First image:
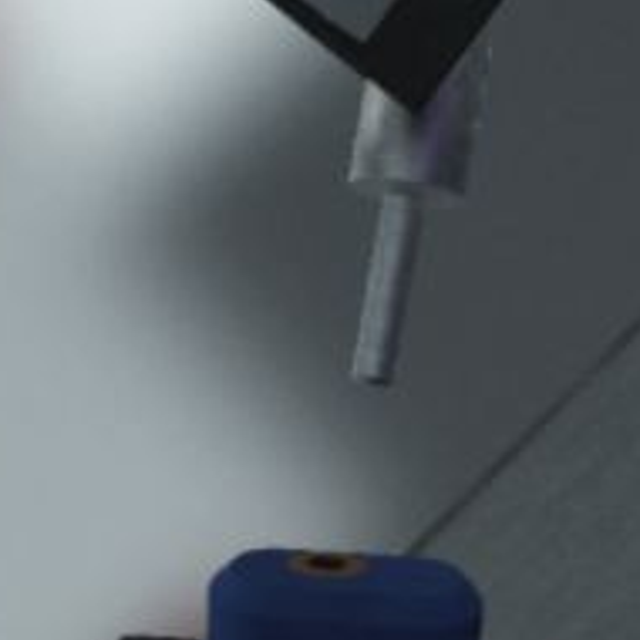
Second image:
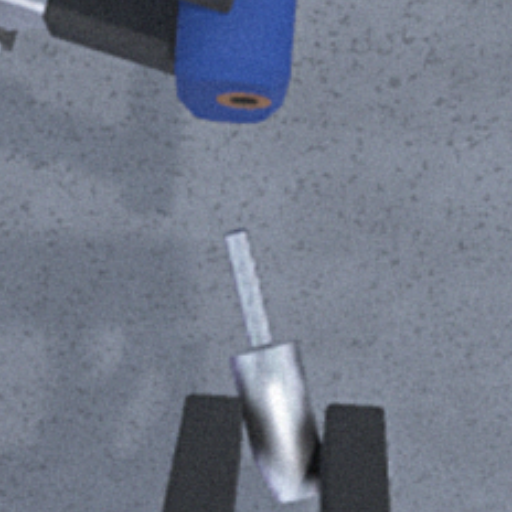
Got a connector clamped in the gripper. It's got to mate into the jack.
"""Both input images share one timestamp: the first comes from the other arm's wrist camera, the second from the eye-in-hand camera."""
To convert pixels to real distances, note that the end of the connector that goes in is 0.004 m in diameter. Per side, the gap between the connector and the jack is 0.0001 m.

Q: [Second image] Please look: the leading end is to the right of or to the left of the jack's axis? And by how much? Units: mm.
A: Right, 0.1 mm
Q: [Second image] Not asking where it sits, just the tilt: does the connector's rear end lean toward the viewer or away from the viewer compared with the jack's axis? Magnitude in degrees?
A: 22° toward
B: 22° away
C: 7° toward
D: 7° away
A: D
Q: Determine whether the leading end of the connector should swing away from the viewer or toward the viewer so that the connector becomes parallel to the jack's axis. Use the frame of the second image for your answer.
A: Away
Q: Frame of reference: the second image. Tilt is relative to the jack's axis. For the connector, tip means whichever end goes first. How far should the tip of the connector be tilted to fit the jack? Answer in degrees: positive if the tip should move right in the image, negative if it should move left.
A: +18°
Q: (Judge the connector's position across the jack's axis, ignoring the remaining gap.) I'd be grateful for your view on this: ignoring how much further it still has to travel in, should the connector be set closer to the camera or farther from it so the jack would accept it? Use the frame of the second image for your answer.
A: closer
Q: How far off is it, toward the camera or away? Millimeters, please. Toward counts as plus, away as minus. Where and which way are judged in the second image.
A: -3.2 mm
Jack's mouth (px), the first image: [327, 563]
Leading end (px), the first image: [371, 385]
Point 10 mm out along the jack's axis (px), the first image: [333, 465]
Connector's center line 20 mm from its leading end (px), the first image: [409, 171]
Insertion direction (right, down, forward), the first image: [-0.04, 0.91, 0.40]
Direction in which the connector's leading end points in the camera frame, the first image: [-0.17, 0.98, 0.10]
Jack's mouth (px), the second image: [243, 100]
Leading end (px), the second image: [234, 229]
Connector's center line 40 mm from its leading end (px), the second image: [295, 484]
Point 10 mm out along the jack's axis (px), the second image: [238, 171]
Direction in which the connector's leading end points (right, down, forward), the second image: [-0.24, -0.95, -0.18]
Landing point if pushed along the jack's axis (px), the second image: [244, 106]
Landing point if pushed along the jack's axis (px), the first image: [358, 565]
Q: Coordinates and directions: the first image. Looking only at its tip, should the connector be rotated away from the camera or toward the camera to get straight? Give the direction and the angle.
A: Away from the camera, 18°
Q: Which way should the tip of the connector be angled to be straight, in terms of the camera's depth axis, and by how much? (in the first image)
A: Away from the camera, 18°
